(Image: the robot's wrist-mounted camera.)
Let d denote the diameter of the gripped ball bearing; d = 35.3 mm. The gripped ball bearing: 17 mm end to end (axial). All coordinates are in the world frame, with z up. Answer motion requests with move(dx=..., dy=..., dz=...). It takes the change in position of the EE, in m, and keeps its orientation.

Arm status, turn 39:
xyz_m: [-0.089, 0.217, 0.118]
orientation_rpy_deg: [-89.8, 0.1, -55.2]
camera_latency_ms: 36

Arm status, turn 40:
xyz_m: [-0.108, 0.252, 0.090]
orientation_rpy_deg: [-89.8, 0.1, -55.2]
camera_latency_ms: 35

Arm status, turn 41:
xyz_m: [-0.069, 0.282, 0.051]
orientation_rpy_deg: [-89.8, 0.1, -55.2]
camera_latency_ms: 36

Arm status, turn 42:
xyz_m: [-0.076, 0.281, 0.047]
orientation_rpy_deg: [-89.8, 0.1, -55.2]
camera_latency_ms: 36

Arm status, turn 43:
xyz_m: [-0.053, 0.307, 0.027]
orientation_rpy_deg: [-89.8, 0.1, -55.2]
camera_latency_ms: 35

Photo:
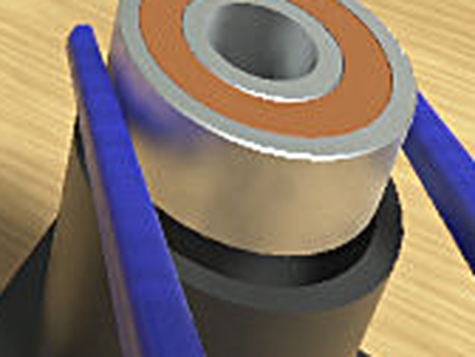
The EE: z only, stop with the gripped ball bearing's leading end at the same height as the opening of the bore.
move(dx=0.000, dy=0.000, dz=-0.006)

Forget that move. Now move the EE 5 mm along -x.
move(dx=-0.005, dy=0.000, dz=0.000)
